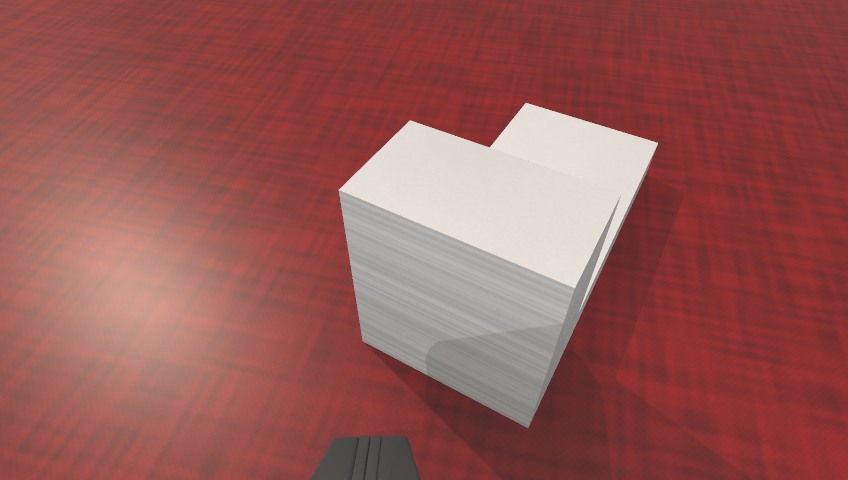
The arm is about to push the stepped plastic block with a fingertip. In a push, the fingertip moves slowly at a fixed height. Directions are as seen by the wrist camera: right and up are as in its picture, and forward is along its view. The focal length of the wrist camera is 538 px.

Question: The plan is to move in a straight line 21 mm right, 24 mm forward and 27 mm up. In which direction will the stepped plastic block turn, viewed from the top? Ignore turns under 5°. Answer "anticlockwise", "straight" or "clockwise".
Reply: straight
